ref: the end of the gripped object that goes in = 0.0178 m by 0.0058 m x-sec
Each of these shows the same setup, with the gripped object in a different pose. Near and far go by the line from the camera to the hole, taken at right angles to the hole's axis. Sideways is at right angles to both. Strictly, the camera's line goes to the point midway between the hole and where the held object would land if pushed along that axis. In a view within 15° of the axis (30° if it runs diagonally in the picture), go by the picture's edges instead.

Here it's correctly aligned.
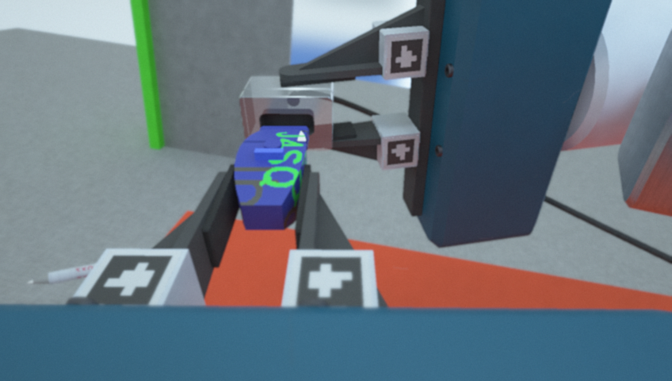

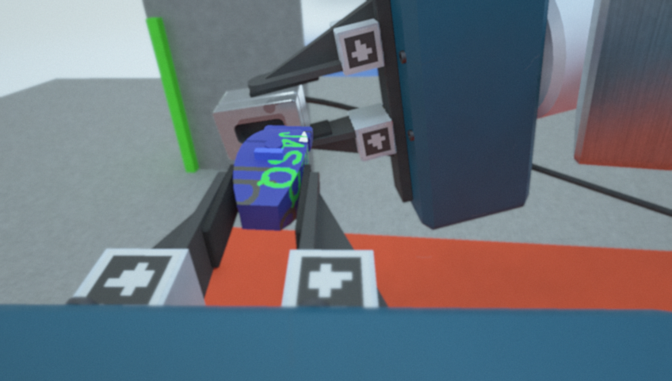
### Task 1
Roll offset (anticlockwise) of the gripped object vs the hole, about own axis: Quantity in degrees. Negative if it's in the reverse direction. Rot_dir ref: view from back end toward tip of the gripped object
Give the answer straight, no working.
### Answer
-9

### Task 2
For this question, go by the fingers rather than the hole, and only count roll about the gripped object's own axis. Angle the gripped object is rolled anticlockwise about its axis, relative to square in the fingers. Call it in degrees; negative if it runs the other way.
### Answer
0

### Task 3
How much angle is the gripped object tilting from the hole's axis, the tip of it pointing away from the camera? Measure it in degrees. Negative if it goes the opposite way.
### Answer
-1

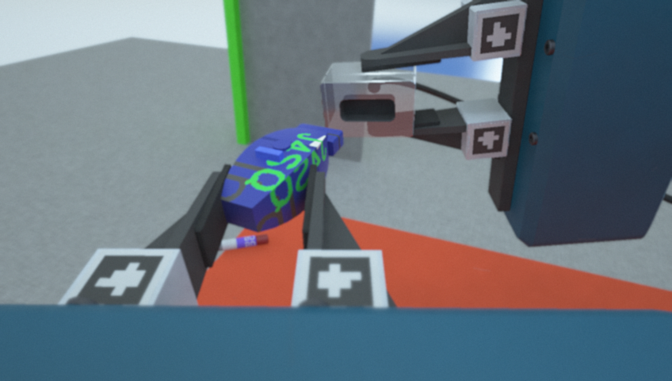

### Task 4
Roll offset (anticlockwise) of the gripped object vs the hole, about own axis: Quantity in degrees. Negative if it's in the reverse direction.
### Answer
-2

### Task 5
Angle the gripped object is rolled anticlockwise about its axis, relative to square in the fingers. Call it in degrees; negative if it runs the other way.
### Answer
4

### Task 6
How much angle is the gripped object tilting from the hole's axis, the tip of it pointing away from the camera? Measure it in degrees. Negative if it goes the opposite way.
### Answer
-6

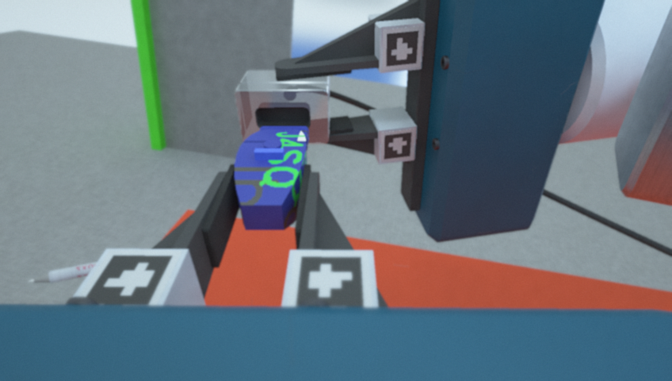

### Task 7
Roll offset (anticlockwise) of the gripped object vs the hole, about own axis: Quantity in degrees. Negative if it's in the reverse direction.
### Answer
0

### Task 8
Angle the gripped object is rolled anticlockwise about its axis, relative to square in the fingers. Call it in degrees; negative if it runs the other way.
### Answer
0

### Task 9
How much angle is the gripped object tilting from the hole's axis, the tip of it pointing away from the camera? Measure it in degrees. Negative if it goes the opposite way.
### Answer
0

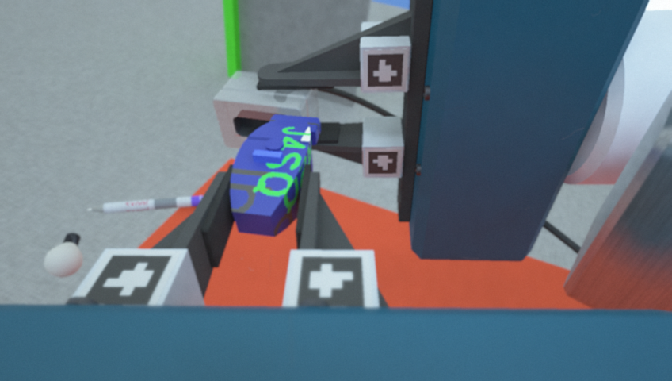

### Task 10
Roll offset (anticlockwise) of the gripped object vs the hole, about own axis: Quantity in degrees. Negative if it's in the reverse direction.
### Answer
0

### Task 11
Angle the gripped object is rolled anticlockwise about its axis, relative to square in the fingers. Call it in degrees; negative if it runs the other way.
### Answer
1

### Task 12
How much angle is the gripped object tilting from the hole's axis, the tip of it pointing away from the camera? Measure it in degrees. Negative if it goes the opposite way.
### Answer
2

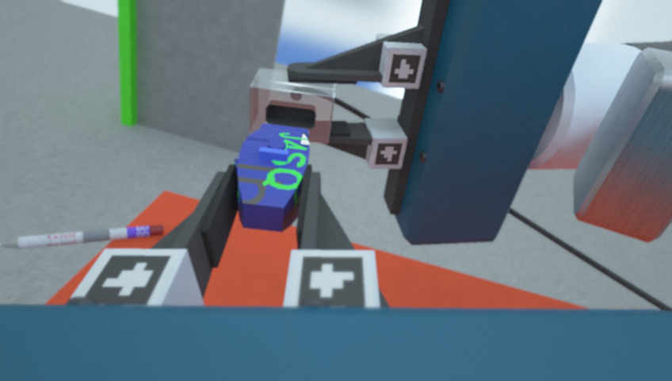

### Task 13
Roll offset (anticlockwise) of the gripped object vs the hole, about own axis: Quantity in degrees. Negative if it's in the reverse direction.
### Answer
0

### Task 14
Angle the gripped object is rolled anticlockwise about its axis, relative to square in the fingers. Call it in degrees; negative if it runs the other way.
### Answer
-8

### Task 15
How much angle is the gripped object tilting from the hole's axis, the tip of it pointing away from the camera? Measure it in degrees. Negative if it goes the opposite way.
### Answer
0

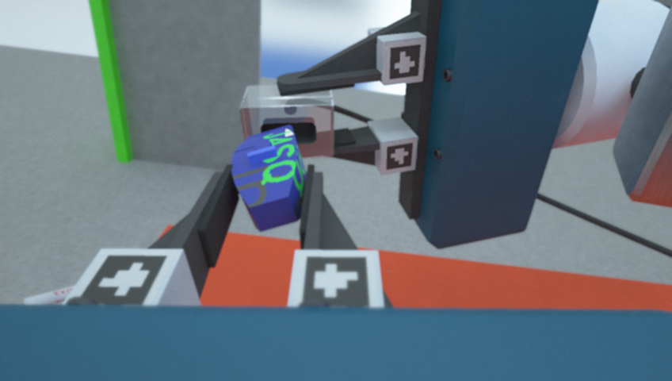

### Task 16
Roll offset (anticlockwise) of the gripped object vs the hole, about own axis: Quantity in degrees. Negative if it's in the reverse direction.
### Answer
13

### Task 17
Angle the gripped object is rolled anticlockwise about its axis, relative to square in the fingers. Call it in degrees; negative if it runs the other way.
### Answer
13

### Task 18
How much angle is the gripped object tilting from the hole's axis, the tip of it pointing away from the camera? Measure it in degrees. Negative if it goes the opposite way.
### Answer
3

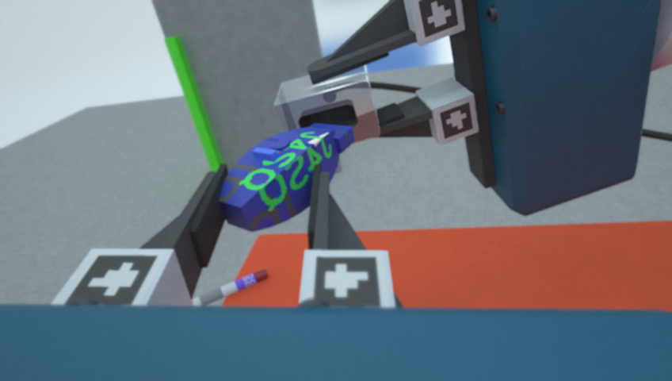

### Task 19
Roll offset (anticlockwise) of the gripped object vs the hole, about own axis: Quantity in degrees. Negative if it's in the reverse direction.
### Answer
-2

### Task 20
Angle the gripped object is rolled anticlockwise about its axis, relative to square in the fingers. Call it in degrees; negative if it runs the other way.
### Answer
16

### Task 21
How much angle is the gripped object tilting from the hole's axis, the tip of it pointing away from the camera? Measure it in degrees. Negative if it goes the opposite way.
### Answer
-9
